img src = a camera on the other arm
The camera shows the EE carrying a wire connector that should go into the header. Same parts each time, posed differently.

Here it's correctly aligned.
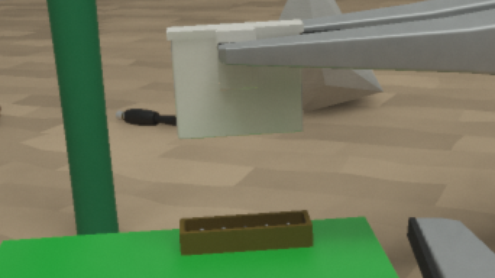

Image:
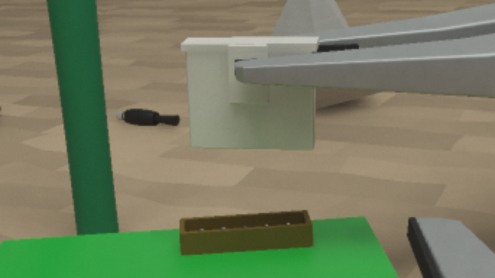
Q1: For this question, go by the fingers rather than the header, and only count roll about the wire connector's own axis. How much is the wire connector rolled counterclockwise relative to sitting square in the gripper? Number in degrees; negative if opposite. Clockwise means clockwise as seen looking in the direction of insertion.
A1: -12
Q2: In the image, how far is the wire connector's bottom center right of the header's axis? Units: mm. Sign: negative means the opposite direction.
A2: 3.3
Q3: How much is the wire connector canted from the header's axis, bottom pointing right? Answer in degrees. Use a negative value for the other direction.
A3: -1
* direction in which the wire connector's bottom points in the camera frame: [0.03, 0.94, 0.34]

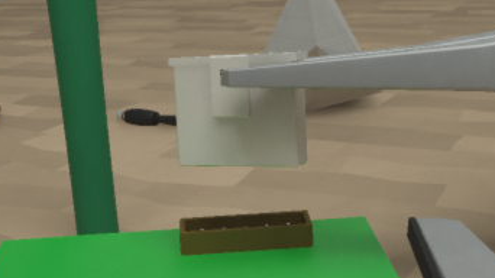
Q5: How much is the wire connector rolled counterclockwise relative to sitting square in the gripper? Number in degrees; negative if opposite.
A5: -26
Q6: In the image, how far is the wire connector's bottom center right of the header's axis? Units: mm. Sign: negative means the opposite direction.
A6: 0.1
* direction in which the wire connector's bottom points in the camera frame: [0.05, 0.99, 0.15]
